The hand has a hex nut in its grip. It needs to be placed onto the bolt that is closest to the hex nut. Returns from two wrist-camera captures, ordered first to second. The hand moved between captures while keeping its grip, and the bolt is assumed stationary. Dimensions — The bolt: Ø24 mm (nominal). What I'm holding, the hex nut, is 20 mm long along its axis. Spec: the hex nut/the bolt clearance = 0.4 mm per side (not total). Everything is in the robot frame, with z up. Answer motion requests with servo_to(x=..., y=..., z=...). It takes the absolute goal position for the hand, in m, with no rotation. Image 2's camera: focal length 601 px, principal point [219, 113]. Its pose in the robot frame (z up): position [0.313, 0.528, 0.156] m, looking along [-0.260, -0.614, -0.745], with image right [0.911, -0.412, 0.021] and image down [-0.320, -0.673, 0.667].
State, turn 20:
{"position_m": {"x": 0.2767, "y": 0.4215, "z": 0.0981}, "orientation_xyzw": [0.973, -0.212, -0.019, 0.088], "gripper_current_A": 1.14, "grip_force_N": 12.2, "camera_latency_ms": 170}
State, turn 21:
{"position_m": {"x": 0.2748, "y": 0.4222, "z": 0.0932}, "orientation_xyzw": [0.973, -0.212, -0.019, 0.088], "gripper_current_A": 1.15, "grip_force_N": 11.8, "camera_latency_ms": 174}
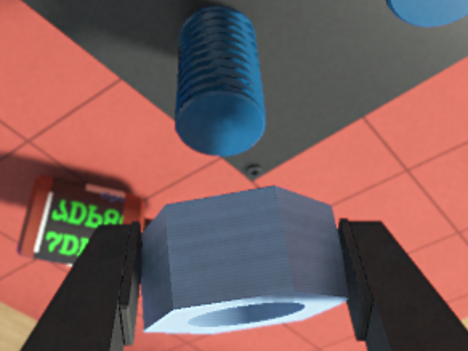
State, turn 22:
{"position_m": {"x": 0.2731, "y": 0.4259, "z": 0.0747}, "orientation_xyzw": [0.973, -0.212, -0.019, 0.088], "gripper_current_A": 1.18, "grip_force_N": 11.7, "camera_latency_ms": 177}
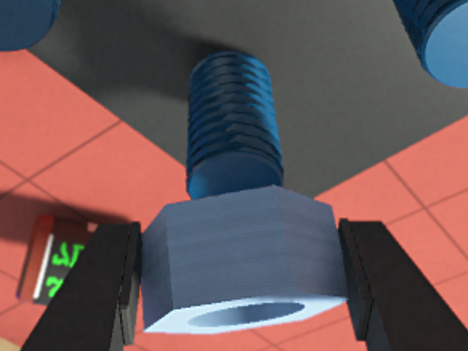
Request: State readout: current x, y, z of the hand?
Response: {"x": 0.2731, "y": 0.4259, "z": 0.0747}
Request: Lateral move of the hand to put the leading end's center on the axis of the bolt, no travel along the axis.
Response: servo_to(x=0.2739, y=0.4256, z=0.0747)
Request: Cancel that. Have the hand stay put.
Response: servo_to(x=0.2731, y=0.4259, z=0.0747)
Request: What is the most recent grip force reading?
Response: 11.7 N
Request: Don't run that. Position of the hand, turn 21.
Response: {"x": 0.2748, "y": 0.4222, "z": 0.0932}
